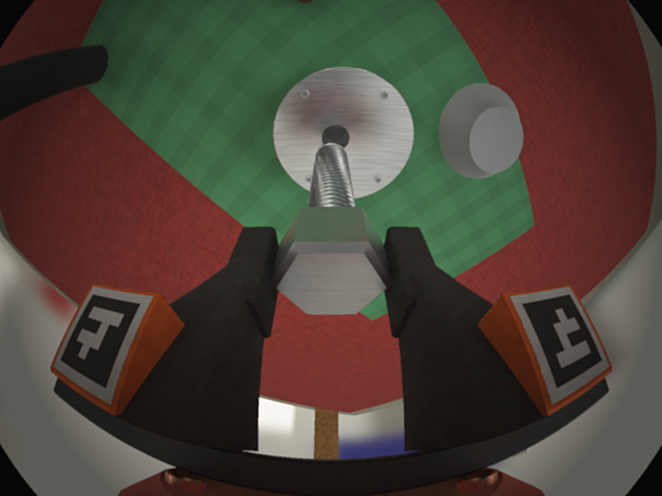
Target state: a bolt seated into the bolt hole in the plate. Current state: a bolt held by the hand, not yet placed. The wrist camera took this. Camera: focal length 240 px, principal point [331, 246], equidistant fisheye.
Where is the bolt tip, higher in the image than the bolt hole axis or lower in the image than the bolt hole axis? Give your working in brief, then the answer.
Tip at [331, 157], bolt hole at [335, 138]
Gap along the axis ≈ 25.6 mm
Pushed straight in, it lands at [331, 144]
Its miss has a component of 6.0 px toward the bottom of the picture
Scale that way ≈ 1.6 px/mm
Offset = 6.0 / 1.6 = 3.8 mm
Final answer: Lower

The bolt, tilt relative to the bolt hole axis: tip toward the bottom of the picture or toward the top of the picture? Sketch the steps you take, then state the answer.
Tip at [331, 157]
50 mm back along its center line: [331, 212]
If it were straight, that would be at [331, 206]
The difference has a component of 5.5 px toward the bottom of the picture
At about 2.71 px/mm, that's 5.5 / 2.71 = 2.0 mm
Its rear end leans asin(2.0 / 50) = 2° that way, so its tip points toward the top of the picture
Final answer: Up

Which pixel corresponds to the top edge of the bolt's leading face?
[331, 143]

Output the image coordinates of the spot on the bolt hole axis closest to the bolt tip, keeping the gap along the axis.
[336, 150]
